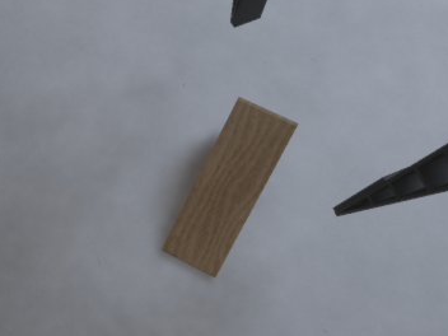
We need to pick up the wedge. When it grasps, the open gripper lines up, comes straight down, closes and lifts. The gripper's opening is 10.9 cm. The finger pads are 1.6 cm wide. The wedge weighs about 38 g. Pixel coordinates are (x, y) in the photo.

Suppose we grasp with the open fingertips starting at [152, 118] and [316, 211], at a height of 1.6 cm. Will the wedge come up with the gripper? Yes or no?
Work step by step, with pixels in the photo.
Way in: clear.
The fingers overlap it by 1.4 cm from their tips.
Width at the pads: 3.5 cm
Once gripped, the pads press on it head-on.
Weight: about 38 g
Center of mass: [233, 175], 0.4 cm horizontally from the middle of where it's gripped
The pads can hold that.
Answer: Yes
